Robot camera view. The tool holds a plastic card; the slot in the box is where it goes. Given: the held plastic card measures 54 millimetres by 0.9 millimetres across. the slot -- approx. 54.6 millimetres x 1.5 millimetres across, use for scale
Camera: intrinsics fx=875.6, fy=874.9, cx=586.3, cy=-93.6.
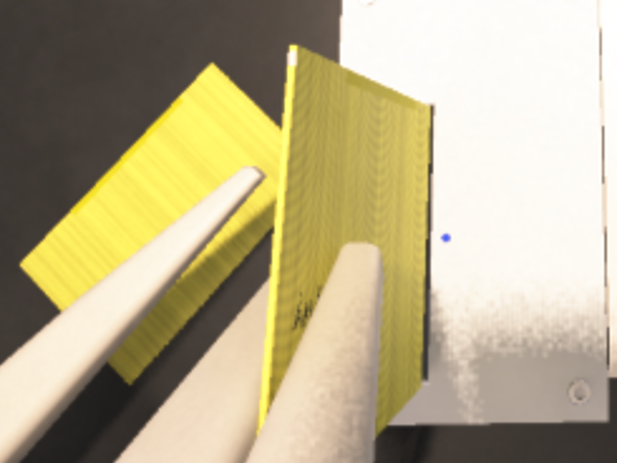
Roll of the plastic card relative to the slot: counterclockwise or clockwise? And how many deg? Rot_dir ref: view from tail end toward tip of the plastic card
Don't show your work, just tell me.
0 deg

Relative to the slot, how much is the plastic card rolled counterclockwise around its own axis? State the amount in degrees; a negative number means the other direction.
0

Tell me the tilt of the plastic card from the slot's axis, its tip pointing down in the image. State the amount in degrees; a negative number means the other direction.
+3

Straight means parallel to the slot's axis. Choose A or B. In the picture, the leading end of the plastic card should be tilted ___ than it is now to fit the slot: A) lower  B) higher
B

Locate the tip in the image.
(424, 240)

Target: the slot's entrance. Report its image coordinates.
(427, 238)

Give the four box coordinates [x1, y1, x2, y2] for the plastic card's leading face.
[417, 112, 430, 379]

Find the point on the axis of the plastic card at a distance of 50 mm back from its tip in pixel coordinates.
(359, 260)

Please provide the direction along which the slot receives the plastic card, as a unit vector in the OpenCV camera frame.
[0.02, 0.25, 0.97]

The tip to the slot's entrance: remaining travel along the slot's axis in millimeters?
Hard to tell when looking along the axis: roughly 0 to 8 mm. A look from the side would help.

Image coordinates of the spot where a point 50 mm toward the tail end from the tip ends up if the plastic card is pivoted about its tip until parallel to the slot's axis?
(357, 280)

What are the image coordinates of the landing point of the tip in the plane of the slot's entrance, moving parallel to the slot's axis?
(427, 238)

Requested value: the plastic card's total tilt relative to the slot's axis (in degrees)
3 deg
